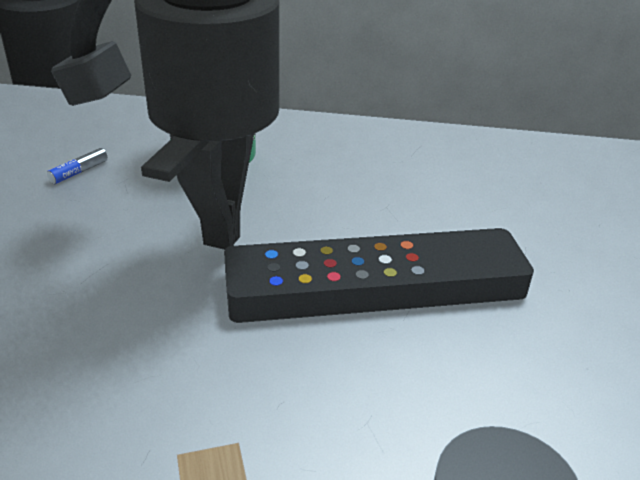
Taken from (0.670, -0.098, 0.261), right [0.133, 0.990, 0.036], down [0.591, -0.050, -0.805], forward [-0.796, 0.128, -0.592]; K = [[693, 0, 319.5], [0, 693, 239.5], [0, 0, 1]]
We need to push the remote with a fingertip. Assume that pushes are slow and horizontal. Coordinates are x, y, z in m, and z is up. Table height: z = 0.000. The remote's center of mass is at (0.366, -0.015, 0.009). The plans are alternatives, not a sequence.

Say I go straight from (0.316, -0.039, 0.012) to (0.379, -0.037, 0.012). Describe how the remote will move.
It slides, and turns counterclockwise by about 30° (seen from above).

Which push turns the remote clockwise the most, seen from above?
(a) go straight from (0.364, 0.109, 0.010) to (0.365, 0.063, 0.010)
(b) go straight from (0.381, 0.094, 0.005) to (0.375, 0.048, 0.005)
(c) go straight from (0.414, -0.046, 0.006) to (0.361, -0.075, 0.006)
(c)

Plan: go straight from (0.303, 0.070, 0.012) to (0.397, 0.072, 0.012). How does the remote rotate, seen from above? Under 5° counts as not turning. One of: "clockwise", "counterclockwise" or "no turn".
clockwise

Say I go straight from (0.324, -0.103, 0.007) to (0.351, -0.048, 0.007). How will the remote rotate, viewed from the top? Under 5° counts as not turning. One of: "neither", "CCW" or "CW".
CCW

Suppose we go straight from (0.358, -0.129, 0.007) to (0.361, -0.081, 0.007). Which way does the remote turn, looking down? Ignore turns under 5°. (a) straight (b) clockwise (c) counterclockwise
a
